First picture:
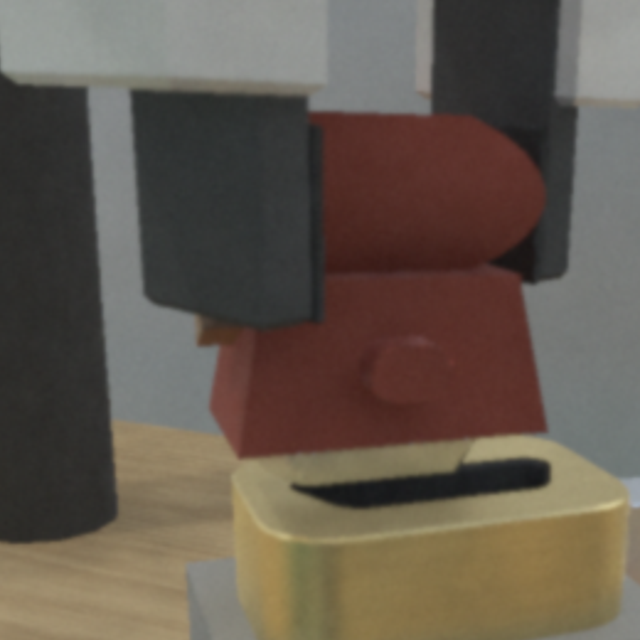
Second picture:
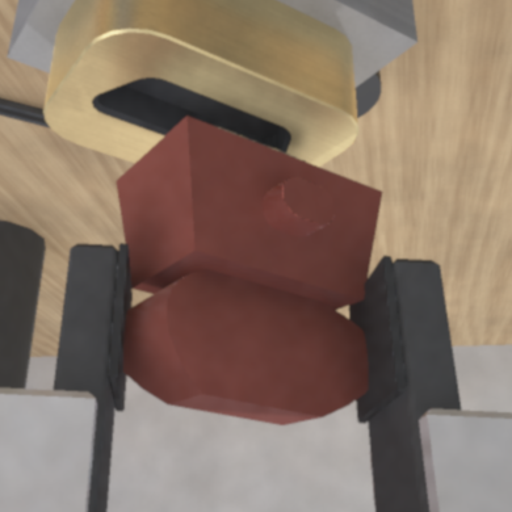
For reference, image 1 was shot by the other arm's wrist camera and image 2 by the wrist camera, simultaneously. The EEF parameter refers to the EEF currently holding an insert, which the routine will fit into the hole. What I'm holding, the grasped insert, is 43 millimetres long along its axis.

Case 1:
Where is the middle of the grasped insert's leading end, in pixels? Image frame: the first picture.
(374, 469)

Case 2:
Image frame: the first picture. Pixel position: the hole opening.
(435, 482)

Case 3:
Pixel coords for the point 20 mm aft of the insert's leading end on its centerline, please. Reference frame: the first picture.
(373, 311)

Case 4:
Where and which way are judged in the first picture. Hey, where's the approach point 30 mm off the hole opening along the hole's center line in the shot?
(438, 250)

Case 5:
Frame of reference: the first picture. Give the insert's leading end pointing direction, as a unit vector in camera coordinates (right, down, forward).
[-0.03, 0.95, 0.30]

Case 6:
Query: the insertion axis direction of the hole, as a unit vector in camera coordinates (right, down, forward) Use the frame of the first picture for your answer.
[-0.03, 0.95, 0.30]

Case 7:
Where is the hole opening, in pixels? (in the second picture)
(203, 124)

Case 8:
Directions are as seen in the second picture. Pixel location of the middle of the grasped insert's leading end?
(248, 152)

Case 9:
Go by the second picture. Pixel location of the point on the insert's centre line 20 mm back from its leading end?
(247, 262)

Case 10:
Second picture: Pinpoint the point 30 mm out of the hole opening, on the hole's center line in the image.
(196, 294)

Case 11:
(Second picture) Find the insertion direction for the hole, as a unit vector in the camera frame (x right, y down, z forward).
[0.06, -0.89, 0.44]

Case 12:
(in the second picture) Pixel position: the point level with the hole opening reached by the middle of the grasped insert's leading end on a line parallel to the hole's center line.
(248, 138)

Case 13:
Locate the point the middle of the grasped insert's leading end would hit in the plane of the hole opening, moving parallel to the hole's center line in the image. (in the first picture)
(374, 491)

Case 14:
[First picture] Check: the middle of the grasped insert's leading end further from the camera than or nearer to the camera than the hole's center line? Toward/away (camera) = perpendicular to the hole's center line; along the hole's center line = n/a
Nearer

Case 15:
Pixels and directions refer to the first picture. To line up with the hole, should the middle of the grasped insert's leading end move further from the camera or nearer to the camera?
Further
